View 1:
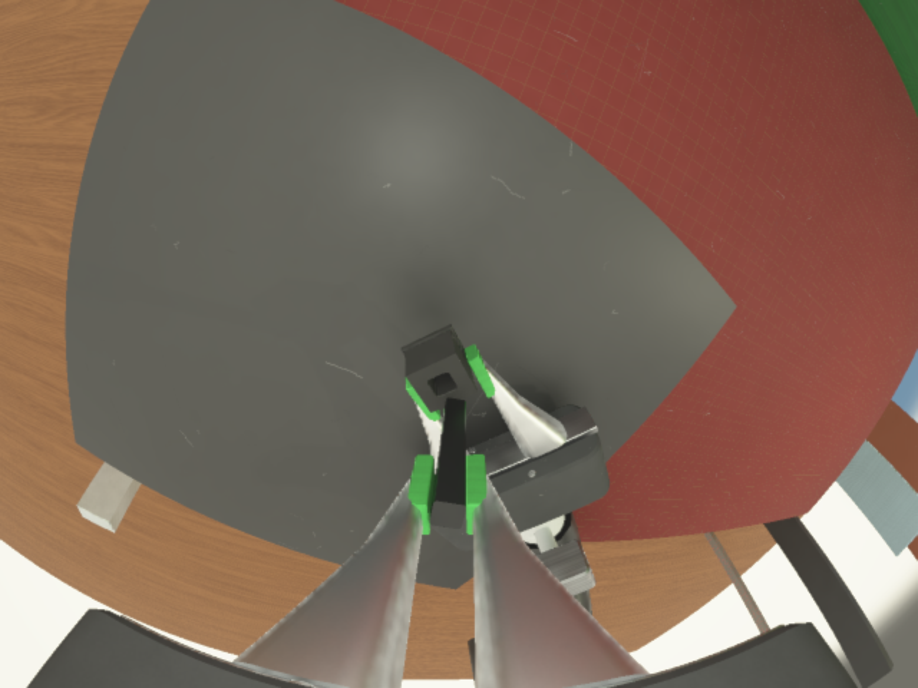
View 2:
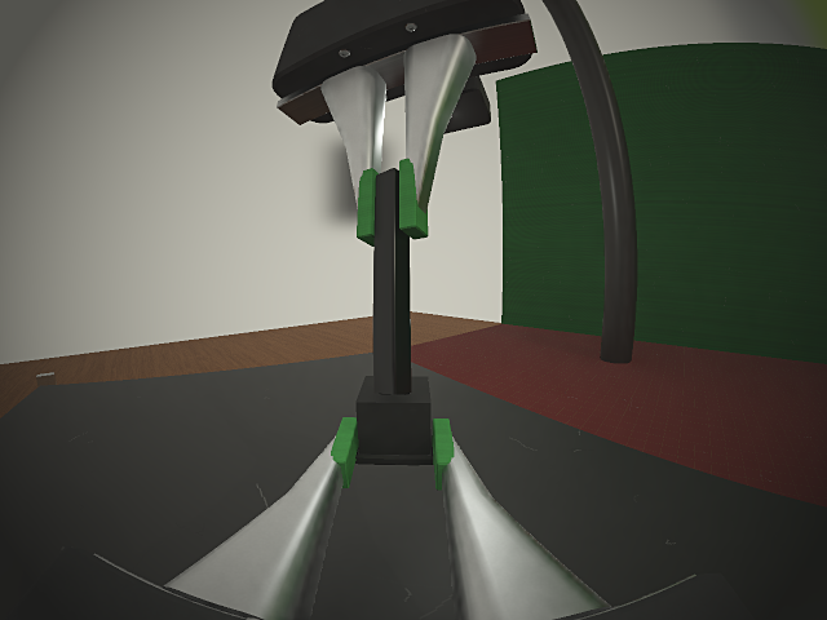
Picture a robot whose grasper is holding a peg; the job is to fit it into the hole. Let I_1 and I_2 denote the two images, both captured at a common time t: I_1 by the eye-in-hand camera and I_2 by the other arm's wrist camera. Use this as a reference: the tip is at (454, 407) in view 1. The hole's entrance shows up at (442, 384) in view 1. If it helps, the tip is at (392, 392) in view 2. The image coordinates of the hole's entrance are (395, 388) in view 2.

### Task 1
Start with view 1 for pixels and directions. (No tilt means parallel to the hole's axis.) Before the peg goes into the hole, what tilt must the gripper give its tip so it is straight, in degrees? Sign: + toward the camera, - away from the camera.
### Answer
+18°

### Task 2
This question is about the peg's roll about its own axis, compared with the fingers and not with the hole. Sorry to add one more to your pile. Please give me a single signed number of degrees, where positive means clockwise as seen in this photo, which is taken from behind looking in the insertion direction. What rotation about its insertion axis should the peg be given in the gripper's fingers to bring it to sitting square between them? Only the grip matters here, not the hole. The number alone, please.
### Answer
-12

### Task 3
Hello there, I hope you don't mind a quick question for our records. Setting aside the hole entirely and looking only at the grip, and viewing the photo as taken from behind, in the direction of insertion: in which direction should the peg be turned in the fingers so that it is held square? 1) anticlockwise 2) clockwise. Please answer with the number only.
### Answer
1

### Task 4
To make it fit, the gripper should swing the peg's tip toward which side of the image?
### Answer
Left

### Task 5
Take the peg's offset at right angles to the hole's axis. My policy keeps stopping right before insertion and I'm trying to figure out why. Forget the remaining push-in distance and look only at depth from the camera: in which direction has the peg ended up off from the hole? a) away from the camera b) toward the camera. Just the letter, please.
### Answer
a

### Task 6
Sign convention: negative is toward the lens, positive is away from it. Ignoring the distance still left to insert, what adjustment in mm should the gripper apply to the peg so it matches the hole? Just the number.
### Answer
-12.2

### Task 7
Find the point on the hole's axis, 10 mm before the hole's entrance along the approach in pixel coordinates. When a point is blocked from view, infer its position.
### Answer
(444, 398)

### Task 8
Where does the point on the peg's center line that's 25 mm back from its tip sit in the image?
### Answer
(453, 431)

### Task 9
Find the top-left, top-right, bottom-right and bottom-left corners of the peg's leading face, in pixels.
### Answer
(446, 396), (466, 400), (462, 418), (443, 415)

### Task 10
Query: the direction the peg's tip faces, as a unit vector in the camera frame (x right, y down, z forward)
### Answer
[0.02, -0.24, 0.97]

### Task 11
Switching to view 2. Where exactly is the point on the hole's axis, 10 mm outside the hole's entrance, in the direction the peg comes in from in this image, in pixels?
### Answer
(394, 363)

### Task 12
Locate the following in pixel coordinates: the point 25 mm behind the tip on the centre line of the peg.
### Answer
(391, 319)

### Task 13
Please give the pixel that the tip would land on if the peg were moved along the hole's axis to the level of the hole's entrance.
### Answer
(392, 402)

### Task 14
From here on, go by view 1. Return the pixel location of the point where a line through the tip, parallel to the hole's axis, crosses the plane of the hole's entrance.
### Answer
(453, 403)
